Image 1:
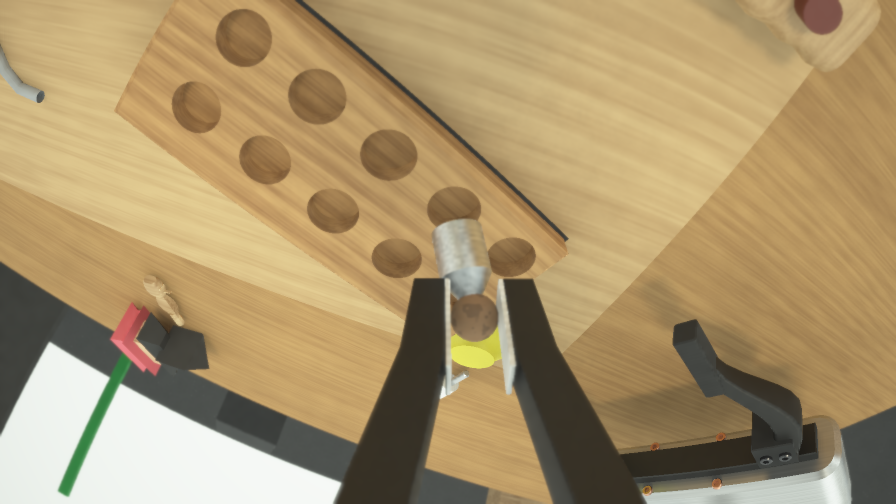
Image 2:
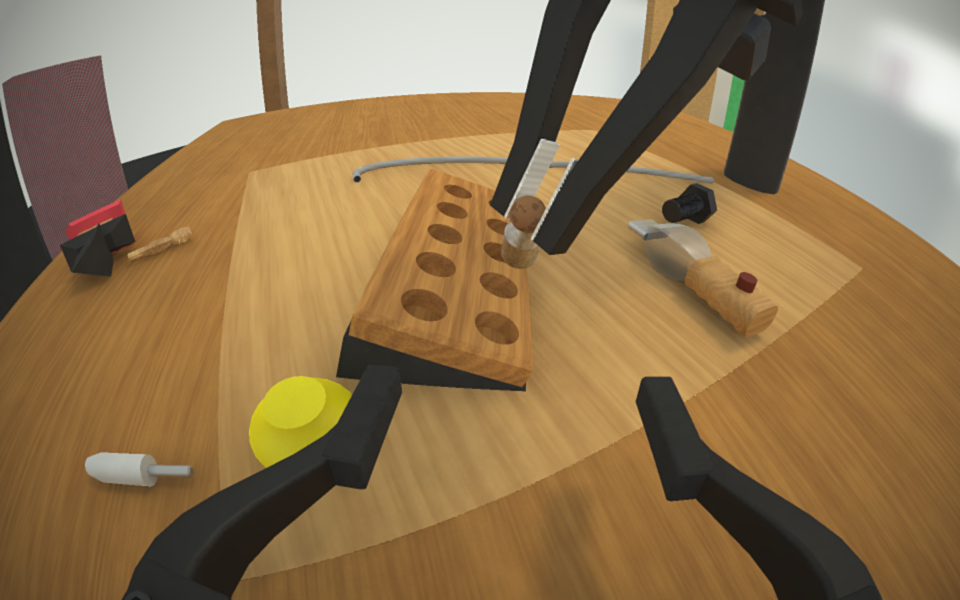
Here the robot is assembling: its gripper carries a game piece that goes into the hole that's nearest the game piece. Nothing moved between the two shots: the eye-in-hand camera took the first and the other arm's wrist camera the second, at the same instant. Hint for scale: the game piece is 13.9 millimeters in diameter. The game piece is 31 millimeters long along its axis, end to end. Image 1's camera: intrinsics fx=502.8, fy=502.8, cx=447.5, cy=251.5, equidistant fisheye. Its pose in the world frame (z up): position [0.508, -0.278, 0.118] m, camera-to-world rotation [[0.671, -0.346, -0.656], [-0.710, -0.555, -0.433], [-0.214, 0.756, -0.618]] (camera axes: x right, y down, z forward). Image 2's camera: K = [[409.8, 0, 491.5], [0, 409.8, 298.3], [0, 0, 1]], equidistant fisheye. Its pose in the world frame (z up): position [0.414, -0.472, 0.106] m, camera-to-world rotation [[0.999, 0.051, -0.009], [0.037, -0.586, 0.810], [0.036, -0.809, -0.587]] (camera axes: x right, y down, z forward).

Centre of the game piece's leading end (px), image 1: (456, 229)
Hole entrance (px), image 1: (454, 210)
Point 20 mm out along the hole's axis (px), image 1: (455, 250)
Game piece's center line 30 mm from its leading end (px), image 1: (478, 335)
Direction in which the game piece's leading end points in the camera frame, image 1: [-0.18, -0.91, 0.37]
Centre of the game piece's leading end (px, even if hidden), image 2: (519, 253)
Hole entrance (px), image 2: (499, 284)
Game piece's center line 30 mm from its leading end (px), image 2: (530, 205)
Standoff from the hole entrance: 15 mm
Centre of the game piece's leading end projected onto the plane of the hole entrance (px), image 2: (505, 283)
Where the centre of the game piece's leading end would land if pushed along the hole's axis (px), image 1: (455, 200)

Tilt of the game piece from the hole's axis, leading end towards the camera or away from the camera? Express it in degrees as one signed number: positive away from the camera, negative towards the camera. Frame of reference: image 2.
31

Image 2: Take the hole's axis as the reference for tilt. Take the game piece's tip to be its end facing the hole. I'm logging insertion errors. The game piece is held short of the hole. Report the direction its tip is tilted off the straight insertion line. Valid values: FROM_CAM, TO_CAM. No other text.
FROM_CAM

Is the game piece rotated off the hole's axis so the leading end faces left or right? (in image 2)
Right

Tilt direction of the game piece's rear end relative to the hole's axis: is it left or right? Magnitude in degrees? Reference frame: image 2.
Left, 7°

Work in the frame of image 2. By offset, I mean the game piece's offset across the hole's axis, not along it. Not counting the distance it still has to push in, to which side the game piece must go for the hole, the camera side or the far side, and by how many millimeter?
To the camera side, 3 mm.

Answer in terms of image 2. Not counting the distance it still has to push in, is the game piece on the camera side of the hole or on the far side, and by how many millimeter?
On the far side, 3 mm.
